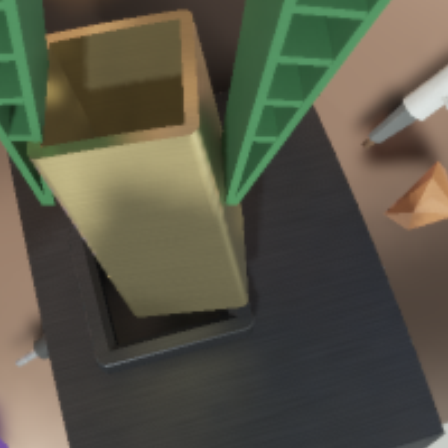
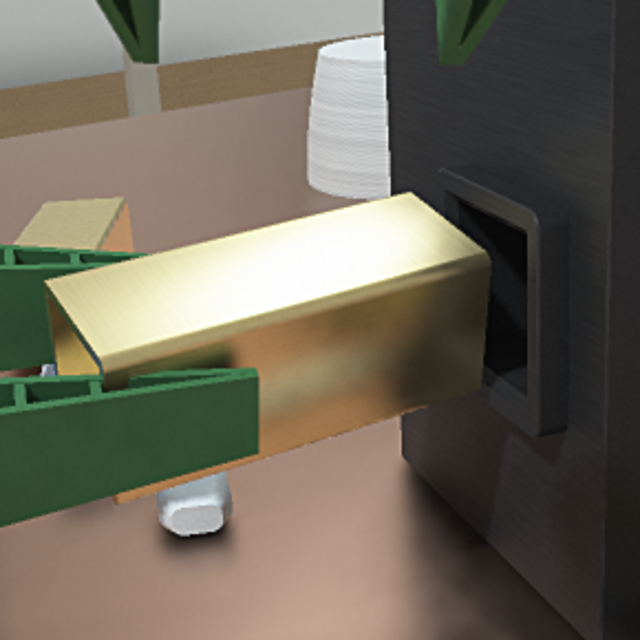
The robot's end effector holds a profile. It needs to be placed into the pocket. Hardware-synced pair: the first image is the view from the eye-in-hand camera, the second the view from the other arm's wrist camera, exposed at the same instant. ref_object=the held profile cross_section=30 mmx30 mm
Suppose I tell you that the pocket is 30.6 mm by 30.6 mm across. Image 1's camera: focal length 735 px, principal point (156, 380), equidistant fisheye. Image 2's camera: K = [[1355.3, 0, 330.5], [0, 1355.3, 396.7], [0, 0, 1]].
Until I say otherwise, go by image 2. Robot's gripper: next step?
Swing the profile's rear end 5 degrees toward the top of the picture and 6 degrees away from the viewer, pivoting on its tip. Roll it 13 degrees anticlockwise, as seen from its rear end. Shift the profile 3 mm toward the bottom of the picture and 8 mm toward the viewer. Then slide it straight in.
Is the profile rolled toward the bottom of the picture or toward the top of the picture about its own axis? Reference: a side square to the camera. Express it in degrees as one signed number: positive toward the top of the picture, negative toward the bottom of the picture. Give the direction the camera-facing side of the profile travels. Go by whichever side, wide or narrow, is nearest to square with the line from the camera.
-36
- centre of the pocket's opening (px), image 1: (157, 275)
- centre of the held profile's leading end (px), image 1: (187, 259)
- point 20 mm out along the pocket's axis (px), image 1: (151, 240)
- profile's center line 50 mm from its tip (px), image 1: (142, 150)
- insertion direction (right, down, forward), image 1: [0.08, 0.29, 0.95]
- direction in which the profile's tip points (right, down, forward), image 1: [0.22, 0.29, 0.93]
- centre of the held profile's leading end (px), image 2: (442, 290)
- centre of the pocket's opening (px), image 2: (484, 298)
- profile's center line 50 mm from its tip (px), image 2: (201, 358)
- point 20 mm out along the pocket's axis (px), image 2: (384, 316)
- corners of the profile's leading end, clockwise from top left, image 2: (405, 188), (492, 256), (480, 395), (400, 320)
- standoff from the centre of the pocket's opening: 5 mm
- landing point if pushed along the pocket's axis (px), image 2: (465, 286)
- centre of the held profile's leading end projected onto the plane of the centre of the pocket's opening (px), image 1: (188, 266)
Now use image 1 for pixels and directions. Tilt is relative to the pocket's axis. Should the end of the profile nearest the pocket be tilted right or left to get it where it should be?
left
